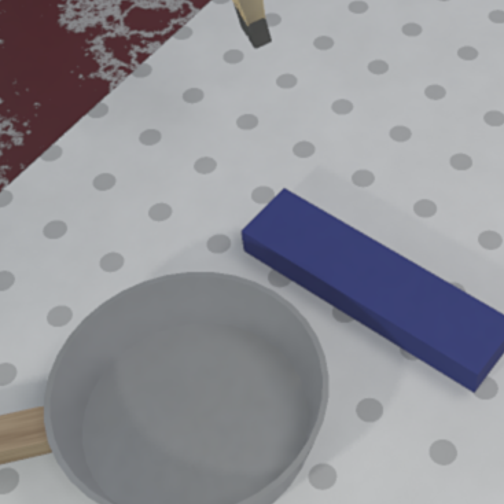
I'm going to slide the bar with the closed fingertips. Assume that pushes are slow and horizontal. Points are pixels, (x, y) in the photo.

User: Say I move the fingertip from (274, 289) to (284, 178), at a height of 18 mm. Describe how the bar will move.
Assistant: It slides, and turns clockwise by about 25° (seen from above).
